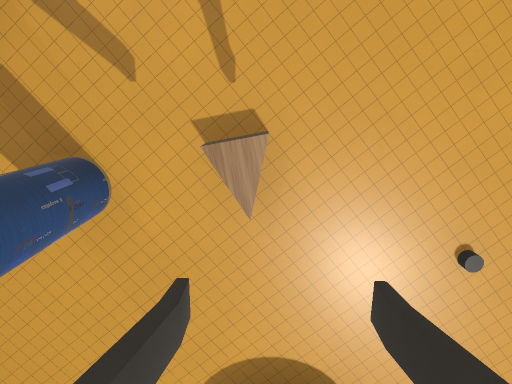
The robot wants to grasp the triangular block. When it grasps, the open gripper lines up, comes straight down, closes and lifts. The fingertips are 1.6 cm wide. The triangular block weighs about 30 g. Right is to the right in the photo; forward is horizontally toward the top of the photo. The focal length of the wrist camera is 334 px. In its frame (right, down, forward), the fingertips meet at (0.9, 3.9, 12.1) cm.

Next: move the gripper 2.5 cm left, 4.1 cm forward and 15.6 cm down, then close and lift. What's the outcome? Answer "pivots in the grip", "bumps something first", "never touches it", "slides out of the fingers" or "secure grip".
secure grip

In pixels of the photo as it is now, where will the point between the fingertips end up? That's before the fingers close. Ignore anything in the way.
(238, 142)

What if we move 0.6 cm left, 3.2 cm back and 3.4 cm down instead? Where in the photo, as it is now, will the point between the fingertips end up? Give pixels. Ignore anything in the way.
(263, 319)

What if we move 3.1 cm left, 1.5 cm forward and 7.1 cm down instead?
(219, 205)
